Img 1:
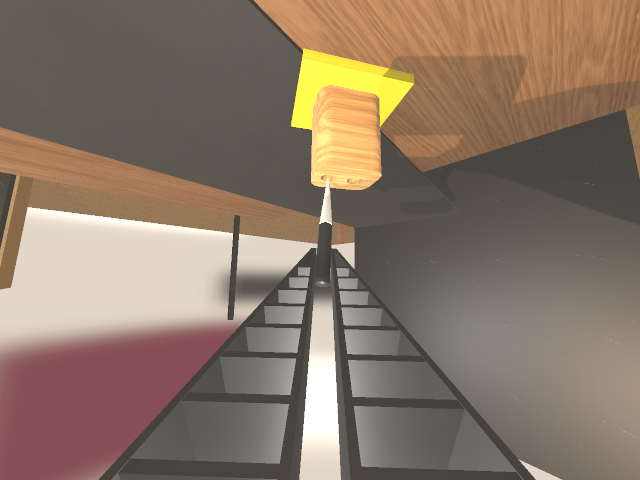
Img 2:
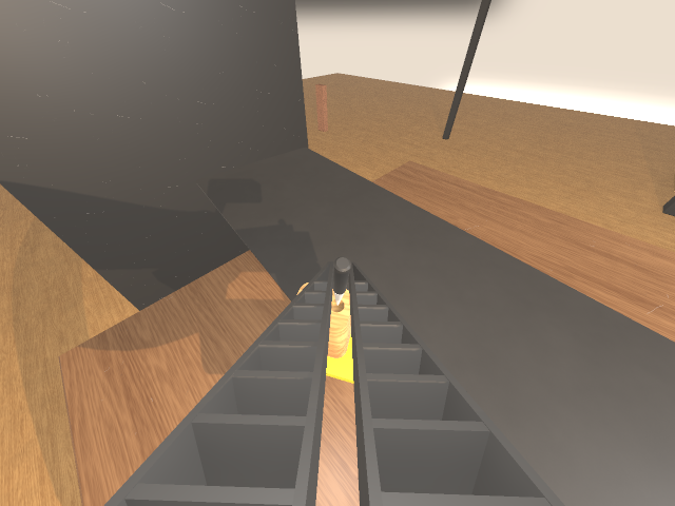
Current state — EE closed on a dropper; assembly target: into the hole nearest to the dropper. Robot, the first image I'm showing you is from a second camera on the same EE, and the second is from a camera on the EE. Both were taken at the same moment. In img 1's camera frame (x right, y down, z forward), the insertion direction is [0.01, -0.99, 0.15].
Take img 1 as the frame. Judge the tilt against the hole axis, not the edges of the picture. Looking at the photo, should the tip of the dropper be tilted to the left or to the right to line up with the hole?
To the left.

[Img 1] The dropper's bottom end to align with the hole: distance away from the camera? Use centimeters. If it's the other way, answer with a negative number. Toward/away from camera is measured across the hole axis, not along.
-0.09

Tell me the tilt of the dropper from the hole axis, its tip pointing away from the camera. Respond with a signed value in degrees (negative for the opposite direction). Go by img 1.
+17.7

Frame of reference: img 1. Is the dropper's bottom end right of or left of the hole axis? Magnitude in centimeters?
left, 0.06 cm
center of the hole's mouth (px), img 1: [329, 178]
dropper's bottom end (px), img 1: [328, 179]
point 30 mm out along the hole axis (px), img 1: [328, 222]
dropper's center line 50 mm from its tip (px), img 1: [324, 247]
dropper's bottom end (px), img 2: [337, 304]
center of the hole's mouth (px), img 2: [336, 305]
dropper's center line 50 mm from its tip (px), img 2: [340, 279]
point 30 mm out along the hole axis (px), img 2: [336, 279]
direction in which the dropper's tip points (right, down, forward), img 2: [-0.03, 0.46, 0.89]
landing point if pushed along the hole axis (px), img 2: [337, 304]
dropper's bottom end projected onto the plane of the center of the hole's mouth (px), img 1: [328, 178]
